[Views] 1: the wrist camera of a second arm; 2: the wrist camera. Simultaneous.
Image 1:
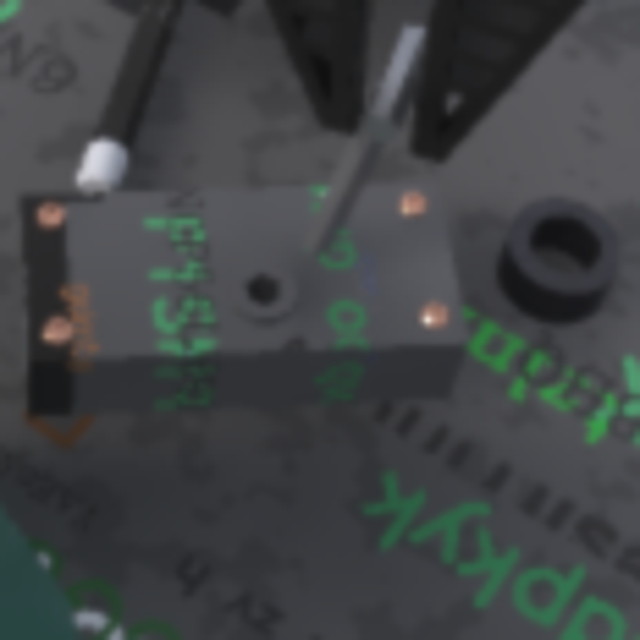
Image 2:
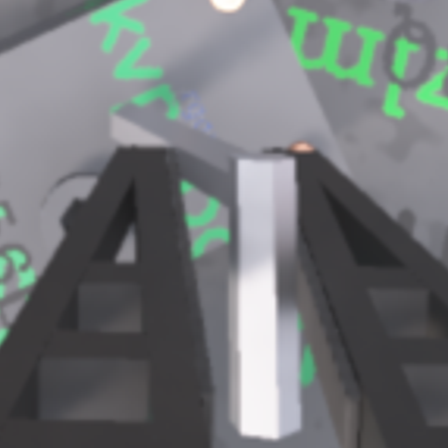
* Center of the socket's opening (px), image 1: (264, 289)
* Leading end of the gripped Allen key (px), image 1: (317, 243)
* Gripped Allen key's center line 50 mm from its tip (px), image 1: (406, 65)
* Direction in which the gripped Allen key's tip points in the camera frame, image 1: [-0.24, 0.52, 0.82]
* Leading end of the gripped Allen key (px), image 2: (129, 123)
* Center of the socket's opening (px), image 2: (84, 222)
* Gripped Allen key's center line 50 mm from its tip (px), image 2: (248, 186)
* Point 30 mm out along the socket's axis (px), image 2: (94, 301)
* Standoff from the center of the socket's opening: 0.0006 m
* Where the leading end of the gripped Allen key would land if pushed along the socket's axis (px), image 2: (128, 123)
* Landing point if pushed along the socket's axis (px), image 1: (316, 245)
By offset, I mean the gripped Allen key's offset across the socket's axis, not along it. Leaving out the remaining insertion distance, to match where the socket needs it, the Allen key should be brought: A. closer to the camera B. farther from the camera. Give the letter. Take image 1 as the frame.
A
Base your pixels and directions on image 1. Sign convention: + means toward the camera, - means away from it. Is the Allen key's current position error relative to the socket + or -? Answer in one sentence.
The error is -.
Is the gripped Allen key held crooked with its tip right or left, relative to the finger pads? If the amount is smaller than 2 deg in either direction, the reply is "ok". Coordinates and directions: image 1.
Left
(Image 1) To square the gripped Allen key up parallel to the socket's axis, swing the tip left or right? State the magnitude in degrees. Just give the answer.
Right, 9 deg
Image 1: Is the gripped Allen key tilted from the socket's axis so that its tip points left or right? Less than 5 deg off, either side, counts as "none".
Left
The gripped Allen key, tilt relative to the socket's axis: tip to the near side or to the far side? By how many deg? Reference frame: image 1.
Near side, 3 deg
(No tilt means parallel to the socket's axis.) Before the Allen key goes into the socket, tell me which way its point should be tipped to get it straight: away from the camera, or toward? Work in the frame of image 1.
Away
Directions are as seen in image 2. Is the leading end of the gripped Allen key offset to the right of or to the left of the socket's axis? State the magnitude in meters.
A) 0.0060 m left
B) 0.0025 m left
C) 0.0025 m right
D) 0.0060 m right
D
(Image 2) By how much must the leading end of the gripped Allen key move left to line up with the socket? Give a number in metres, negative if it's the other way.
0.0060
